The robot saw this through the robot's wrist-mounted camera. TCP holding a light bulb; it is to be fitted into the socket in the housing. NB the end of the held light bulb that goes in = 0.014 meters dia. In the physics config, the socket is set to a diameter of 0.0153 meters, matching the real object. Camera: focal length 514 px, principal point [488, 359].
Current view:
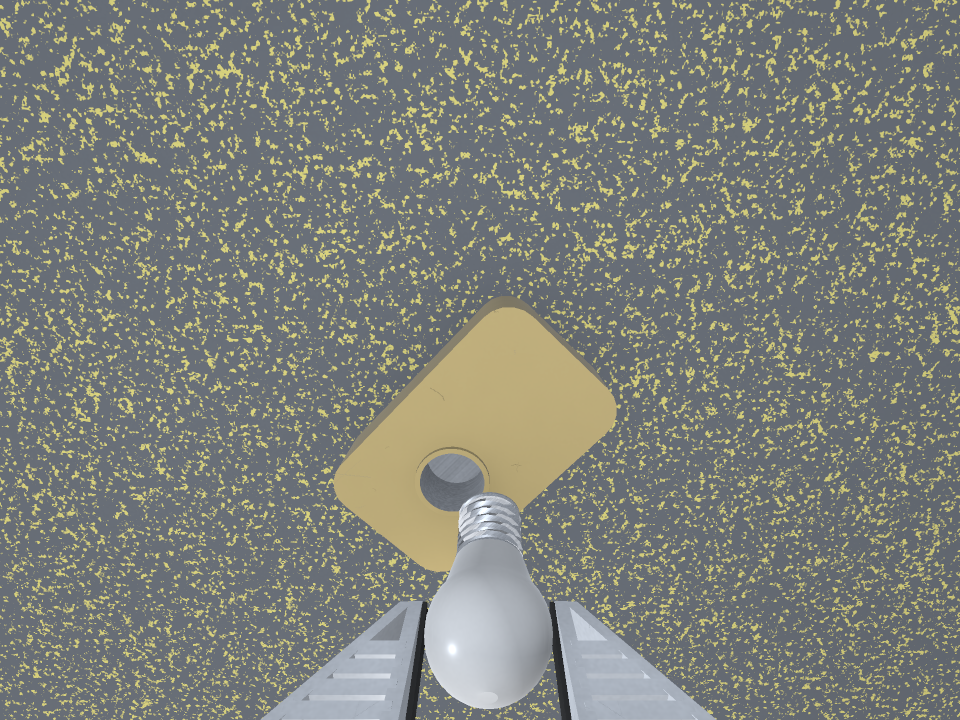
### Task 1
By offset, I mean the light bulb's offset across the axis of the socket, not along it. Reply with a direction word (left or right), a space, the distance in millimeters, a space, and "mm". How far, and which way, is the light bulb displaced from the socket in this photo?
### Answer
right 9.2 mm
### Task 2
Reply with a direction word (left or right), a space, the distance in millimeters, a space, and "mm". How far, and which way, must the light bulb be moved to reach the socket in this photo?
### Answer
left 9.2 mm
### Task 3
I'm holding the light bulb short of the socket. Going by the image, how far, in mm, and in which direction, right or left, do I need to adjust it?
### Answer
9.2 mm, left
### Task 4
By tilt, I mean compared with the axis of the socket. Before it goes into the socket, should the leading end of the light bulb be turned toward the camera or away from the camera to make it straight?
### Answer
away
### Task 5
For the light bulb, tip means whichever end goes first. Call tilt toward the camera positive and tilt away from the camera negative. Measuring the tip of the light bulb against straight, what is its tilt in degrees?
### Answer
+12°
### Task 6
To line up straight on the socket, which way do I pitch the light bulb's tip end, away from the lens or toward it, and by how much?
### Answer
Away from the lens, 12°
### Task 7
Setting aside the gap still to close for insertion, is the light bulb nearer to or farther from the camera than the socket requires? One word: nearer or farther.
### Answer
farther
